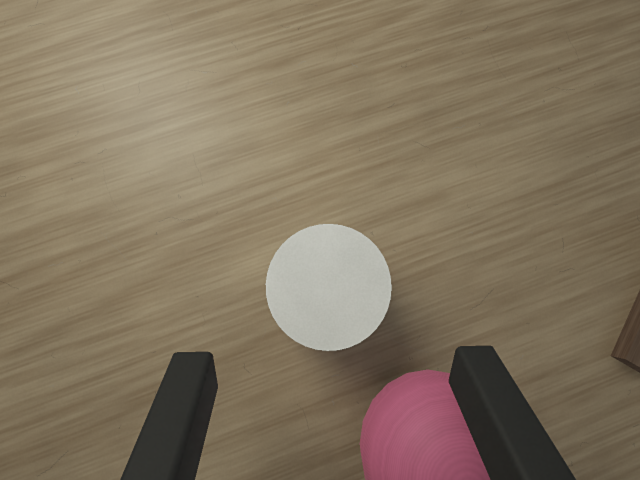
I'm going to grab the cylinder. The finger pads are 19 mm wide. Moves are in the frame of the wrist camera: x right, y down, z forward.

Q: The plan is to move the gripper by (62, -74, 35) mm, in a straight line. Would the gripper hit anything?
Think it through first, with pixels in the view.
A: Path of the gripper's tip: (334, 366) to (469, 175)
Height above the table: 55 mm to 33 mm
After 33 mm, a finger hits the cylinder at (272, 315).
Answer: Yes

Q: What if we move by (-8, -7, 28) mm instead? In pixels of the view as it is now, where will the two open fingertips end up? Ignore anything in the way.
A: (216, 331) and (410, 327)

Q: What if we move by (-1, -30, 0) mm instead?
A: (214, 283) and (449, 280)

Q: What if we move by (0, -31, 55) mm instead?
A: (246, 269) and (413, 267)

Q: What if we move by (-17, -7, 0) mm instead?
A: (168, 348) and (404, 343)
